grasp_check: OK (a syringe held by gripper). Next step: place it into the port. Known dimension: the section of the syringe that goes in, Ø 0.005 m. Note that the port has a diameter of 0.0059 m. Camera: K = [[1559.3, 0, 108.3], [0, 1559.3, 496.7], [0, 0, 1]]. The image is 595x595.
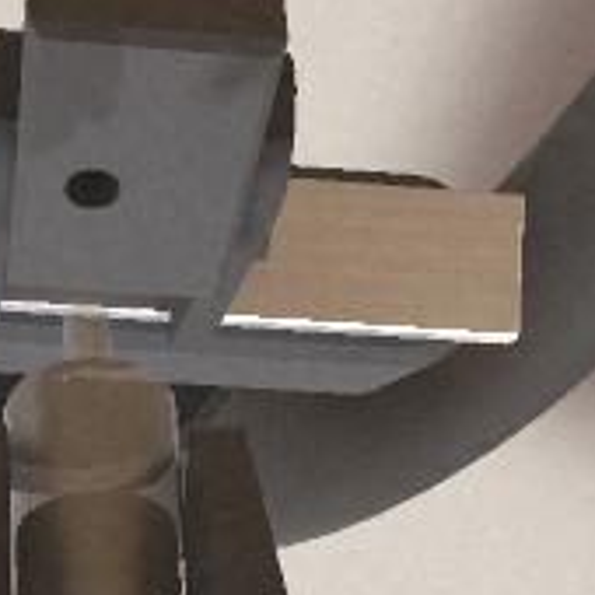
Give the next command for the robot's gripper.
Swing the syringe's tail end 2.4° left, pivoting on its leading end. Shift the syringe 0.6 mm right and 1.2 mm to the far side. Then guide it straight in.

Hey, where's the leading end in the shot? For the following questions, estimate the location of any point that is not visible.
(85,310)

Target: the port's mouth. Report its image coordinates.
(92,189)

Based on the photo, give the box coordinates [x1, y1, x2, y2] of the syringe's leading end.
[65, 297, 105, 322]

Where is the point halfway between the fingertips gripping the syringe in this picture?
(98,475)

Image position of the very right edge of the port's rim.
(120,189)

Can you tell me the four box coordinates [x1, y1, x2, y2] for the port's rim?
[64, 169, 120, 209]

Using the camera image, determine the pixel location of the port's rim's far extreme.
(92,209)

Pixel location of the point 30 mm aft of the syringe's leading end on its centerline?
(98,572)

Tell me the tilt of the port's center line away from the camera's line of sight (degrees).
45.9°

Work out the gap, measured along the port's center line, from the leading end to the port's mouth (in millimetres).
17.5 mm

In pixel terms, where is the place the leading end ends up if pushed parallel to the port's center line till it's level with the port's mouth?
(86,180)

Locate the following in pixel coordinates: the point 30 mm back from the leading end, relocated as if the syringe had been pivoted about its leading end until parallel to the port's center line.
(84,573)
